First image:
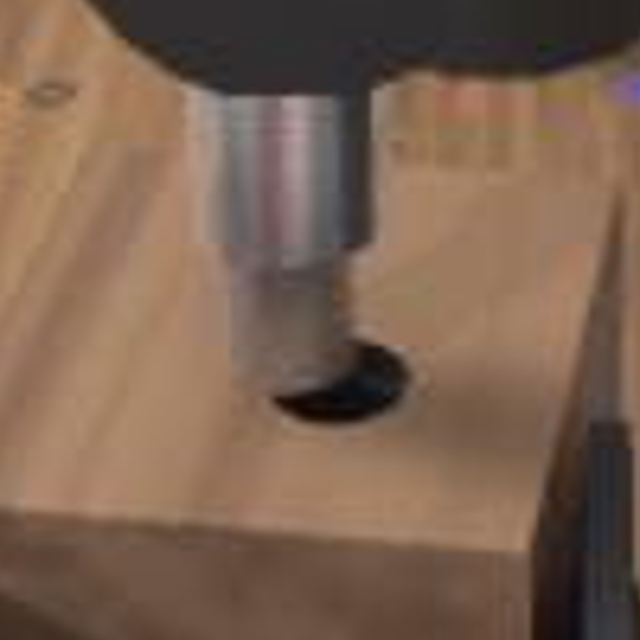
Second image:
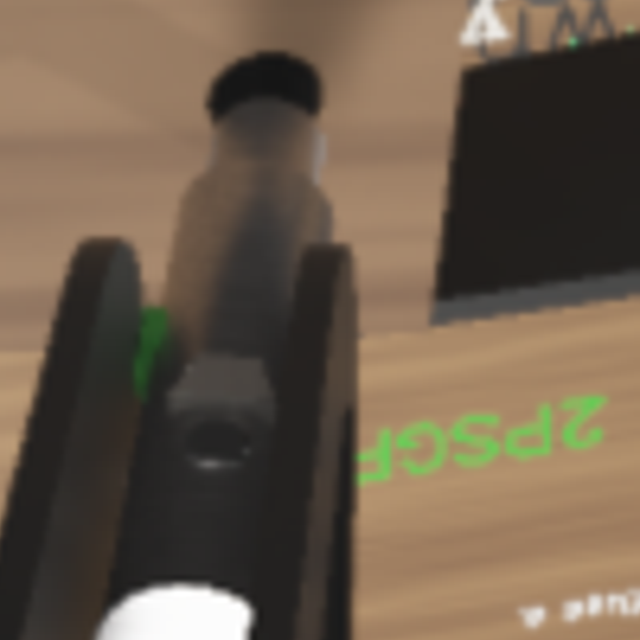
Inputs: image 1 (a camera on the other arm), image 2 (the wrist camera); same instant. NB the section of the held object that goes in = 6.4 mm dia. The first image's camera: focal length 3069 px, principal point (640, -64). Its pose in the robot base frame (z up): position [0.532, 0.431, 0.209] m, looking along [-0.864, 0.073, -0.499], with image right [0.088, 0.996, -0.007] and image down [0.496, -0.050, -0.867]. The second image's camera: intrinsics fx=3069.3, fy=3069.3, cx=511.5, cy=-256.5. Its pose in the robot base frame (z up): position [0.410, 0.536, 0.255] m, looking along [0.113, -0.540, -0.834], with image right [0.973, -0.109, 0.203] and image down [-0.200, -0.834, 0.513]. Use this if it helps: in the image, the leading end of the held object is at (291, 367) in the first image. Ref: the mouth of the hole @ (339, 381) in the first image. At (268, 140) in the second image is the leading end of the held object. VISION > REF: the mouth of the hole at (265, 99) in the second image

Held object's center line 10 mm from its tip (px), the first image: (282, 174)
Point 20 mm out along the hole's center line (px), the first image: (316, 29)
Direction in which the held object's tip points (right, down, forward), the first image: [0.01, 0.96, 0.28]
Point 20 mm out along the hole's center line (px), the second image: (313, 334)
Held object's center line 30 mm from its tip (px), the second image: (208, 530)
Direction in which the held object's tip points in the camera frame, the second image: [0.03, -0.53, 0.85]
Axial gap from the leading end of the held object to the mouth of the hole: 1 mm
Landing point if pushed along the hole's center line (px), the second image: (267, 131)
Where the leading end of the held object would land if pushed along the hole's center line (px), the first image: (292, 380)
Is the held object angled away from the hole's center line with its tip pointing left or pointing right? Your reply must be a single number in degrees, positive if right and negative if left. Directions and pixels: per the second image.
+13
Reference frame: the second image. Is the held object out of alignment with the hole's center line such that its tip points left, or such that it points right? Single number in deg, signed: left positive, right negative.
-13
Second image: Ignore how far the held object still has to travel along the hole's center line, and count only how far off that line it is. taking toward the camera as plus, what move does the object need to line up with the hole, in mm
+2 mm
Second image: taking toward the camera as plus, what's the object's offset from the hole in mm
-2 mm
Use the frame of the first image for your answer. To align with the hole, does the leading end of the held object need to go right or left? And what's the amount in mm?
Right, 2 mm
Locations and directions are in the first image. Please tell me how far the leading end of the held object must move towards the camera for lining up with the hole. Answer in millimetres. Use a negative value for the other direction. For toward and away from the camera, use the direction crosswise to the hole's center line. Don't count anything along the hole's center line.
0
